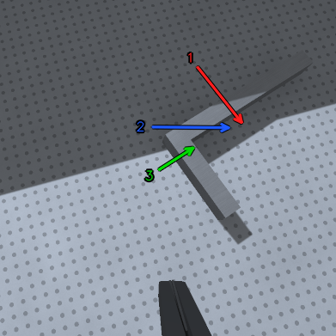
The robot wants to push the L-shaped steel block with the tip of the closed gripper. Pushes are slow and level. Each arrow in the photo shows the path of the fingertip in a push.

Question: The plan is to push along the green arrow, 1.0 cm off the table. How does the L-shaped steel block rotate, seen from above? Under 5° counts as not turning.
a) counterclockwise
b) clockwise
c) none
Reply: c

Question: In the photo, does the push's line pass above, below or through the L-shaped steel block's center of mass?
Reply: Through it

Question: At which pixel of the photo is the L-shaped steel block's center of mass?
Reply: [227, 125]

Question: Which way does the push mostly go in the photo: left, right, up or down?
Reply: right

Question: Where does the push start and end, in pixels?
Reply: From [159, 169] to [193, 148]
